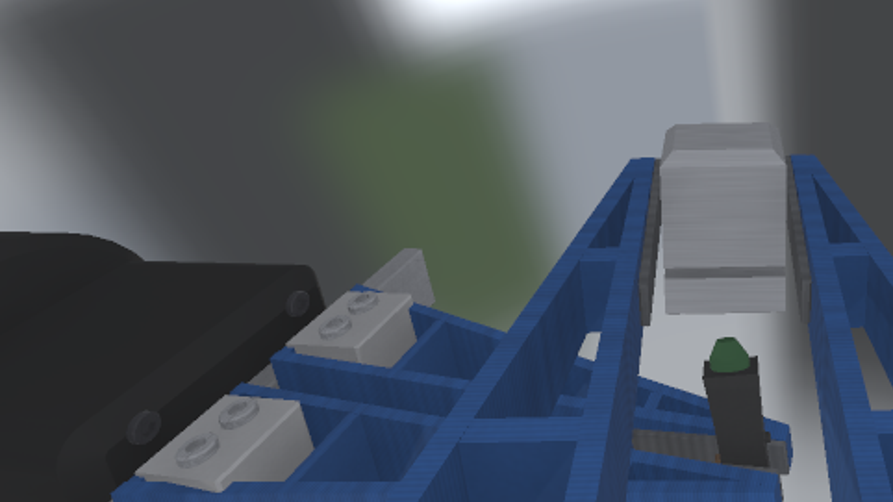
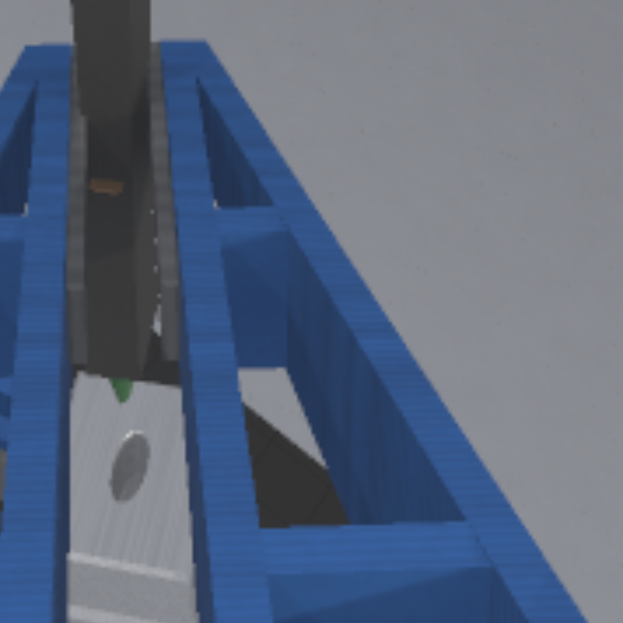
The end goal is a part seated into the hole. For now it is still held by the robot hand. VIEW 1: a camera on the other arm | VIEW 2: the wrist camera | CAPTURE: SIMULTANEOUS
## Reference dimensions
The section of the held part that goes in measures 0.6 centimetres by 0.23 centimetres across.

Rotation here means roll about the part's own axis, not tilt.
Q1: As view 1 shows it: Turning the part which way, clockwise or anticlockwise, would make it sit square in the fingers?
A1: clockwise
